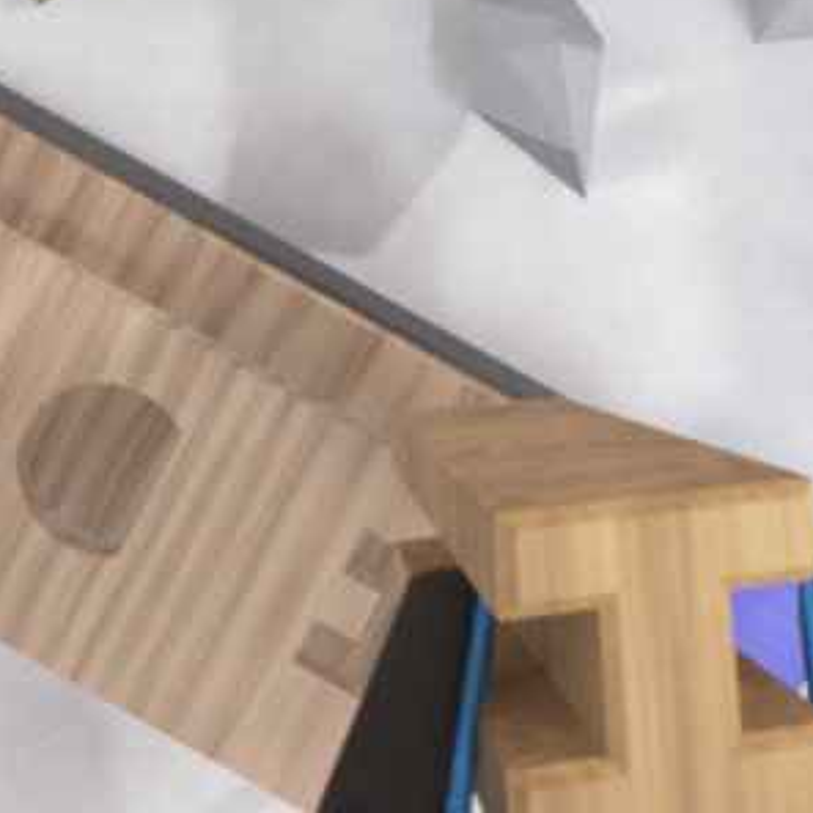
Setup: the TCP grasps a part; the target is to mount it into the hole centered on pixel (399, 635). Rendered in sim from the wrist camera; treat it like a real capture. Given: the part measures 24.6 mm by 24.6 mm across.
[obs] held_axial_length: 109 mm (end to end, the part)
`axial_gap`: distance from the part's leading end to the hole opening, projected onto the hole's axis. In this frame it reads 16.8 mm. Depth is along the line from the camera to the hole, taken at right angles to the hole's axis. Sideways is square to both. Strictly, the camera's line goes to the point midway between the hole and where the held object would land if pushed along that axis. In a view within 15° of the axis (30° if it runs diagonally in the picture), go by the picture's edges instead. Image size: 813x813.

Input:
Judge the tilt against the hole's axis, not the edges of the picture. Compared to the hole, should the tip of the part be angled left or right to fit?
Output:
Right.
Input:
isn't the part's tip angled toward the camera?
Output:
no
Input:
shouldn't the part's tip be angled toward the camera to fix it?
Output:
yes
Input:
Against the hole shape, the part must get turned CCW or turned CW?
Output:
CW
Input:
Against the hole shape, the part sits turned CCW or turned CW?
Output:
CCW
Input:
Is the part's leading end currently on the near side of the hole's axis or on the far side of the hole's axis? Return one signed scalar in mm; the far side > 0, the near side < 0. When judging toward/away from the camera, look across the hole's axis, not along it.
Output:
-35.4
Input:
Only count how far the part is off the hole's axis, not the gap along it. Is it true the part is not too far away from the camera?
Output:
Yes
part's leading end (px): (479, 493)
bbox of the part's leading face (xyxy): [398, 407, 558, 583]
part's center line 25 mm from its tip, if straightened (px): (441, 581)
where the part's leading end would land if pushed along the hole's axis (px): (499, 445)
